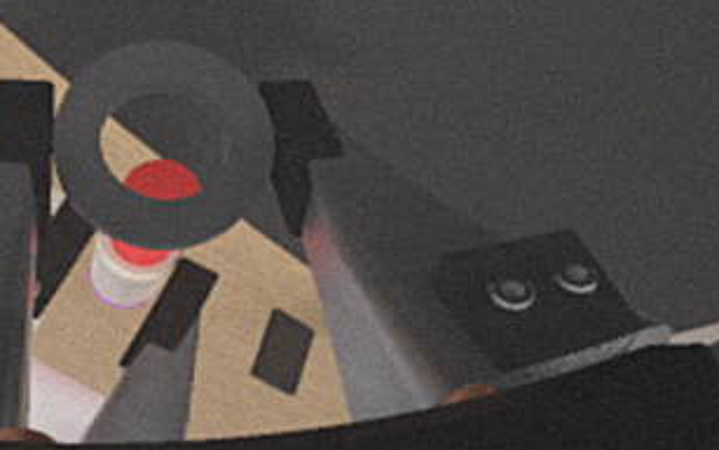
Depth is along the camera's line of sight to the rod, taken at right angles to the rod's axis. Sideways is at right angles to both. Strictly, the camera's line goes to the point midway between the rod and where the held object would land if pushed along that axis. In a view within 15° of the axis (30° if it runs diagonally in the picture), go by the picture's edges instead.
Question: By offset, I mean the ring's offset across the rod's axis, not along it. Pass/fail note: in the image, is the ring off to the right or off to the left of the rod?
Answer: Off to the left
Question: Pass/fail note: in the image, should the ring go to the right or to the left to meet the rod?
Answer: To the right
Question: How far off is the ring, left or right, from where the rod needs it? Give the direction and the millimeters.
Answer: 2.9 mm left
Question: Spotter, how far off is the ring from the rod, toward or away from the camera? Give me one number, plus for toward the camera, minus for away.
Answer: +1.3 mm
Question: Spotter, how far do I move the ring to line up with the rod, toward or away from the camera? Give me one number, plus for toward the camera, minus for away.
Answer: -1.3 mm
